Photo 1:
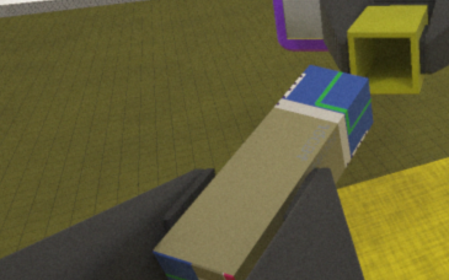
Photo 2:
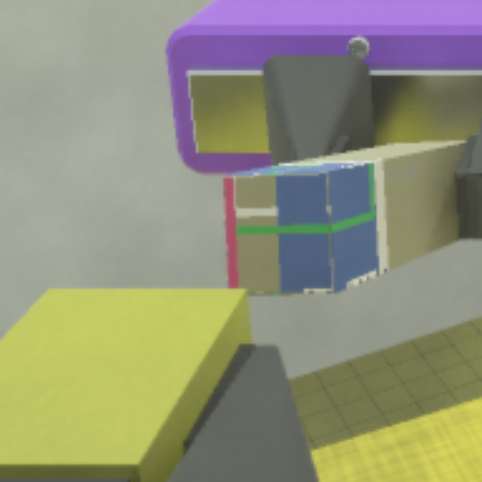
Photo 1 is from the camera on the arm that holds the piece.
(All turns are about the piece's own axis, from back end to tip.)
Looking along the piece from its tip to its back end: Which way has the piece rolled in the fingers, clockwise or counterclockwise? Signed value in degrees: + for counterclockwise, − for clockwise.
4
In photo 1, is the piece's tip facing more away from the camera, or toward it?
Away
